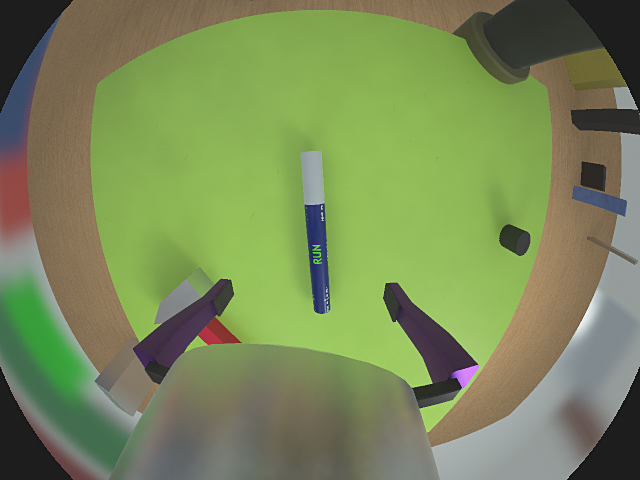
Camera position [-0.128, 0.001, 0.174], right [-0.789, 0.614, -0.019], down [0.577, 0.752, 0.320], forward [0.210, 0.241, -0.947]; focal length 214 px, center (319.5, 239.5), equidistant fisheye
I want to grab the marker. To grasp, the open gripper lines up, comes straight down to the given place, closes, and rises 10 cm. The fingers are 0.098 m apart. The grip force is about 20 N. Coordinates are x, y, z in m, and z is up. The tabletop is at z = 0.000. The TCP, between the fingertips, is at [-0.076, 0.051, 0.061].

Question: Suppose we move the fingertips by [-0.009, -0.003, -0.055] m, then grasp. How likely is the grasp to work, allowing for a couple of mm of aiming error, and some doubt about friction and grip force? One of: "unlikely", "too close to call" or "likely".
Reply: likely

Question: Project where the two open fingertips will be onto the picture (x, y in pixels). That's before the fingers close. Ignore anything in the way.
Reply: [260, 246] and [374, 248]
